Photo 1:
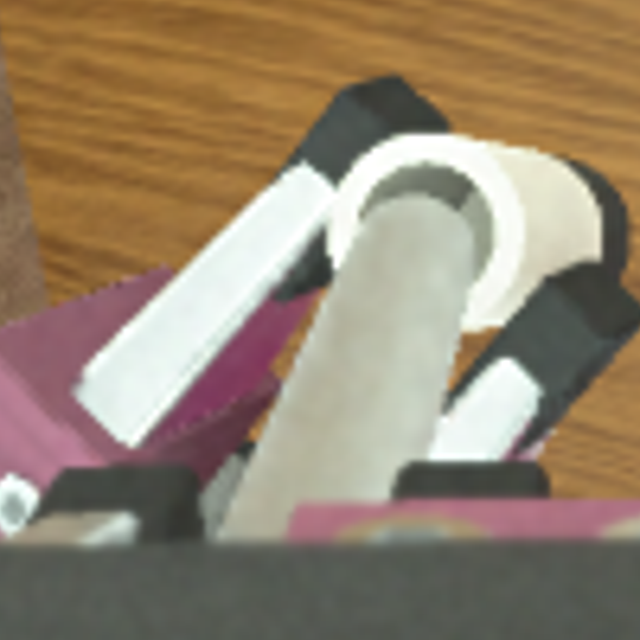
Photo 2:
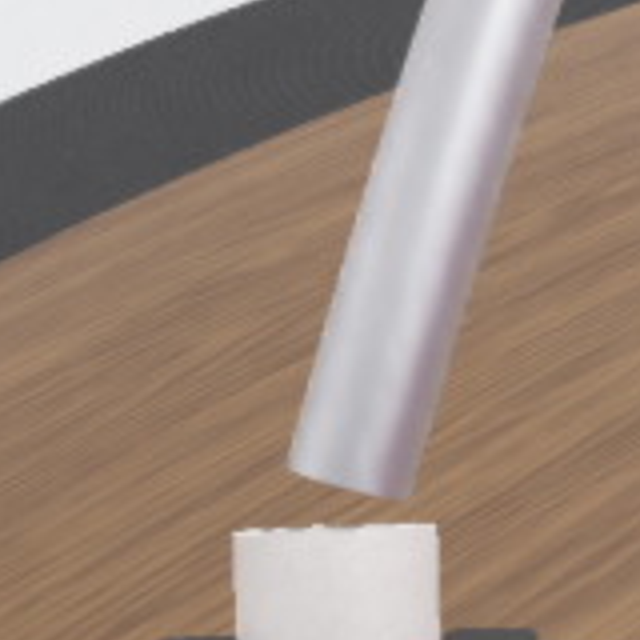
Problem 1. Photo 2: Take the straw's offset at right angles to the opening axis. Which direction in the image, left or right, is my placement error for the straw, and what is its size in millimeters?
Right, 1.1 mm

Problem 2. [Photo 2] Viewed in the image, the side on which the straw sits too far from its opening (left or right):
Right

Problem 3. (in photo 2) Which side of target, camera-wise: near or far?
Near.

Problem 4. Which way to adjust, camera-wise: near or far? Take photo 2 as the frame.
Far.

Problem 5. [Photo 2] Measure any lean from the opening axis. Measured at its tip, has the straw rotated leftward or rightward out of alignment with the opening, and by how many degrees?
Leftward, 17°

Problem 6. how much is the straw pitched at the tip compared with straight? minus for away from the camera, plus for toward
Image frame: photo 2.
-6°
